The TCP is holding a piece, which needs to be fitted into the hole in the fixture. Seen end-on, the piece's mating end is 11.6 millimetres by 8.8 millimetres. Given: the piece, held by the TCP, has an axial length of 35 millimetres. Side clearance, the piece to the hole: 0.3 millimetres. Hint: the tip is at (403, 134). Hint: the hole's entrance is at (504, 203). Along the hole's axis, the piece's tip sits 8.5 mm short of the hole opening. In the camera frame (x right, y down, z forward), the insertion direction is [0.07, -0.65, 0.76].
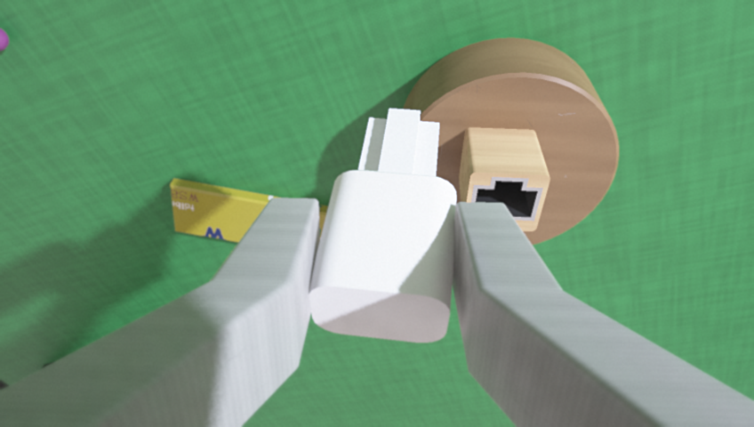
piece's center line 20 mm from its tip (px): (391, 225)
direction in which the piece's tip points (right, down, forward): [0.13, -0.76, 0.64]
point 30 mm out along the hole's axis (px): (527, 320)
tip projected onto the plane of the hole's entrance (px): (405, 109)
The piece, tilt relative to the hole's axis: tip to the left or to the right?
right
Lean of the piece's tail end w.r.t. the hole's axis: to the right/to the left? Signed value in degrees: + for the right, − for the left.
-5
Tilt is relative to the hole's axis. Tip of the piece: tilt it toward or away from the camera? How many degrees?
Away, 8°
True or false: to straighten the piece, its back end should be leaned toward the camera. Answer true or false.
true
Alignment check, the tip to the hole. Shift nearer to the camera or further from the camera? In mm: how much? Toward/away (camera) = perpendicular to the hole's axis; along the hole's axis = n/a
24.5 mm further
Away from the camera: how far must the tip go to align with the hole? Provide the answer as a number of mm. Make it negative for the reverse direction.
24.5
